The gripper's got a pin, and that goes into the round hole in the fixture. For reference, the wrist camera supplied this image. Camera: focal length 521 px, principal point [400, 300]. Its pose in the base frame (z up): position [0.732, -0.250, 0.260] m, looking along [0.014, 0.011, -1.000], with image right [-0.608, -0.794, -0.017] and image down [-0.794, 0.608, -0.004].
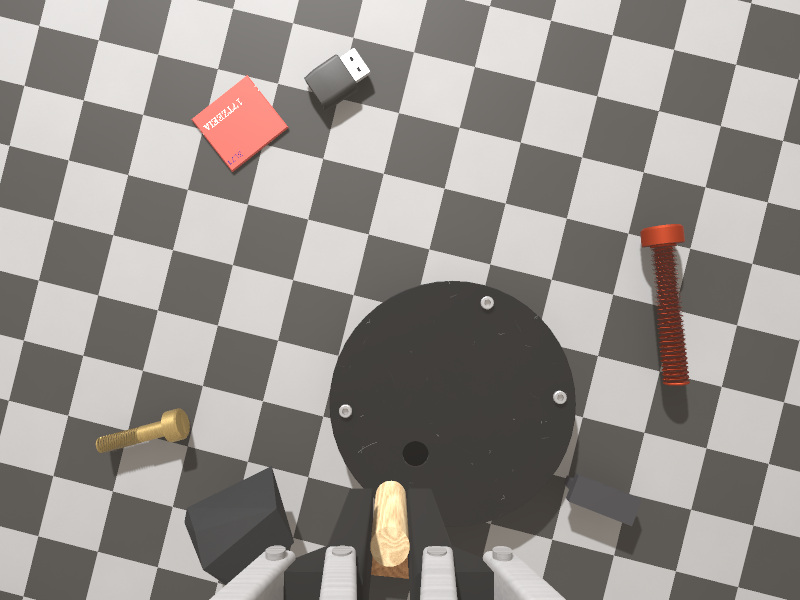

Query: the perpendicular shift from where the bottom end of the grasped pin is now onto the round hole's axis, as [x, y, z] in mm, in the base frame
[-3.5, -10.0, 0.0]
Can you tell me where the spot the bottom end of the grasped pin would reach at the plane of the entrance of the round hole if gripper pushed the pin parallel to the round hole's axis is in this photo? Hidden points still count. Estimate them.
[394, 461]
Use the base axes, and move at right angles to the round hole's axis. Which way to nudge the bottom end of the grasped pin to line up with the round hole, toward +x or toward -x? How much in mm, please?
-x, 3.5 mm
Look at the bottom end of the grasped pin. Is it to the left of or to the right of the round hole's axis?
Left
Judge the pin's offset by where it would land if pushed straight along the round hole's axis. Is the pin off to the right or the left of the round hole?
It's off to the left.
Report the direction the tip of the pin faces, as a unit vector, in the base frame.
[-0.01, 0.05, -1.00]
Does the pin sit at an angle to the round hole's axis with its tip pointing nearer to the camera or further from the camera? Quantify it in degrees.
Further, 2°
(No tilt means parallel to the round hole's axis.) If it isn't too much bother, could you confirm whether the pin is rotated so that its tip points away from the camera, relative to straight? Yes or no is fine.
Yes
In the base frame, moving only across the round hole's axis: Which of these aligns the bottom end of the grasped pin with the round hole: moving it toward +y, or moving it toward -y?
-y
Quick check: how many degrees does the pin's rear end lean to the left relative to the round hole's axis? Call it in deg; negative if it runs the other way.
-2
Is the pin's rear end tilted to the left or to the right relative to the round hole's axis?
Right
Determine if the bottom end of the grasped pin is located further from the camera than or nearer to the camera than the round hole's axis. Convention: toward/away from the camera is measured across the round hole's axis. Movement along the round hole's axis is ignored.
Further
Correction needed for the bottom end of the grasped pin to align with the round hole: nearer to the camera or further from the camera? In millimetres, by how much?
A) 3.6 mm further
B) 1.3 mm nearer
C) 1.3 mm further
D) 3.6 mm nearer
D
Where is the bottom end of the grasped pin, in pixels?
[390, 496]
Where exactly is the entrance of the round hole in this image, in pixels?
[415, 454]
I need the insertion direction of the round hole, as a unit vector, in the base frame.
[0.00, 0.00, -1.00]
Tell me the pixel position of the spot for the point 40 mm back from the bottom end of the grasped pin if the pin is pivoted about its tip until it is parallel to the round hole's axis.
[386, 544]
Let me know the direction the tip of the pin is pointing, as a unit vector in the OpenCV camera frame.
[-0.01, 0.05, 1.00]
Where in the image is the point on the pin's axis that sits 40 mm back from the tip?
[390, 539]
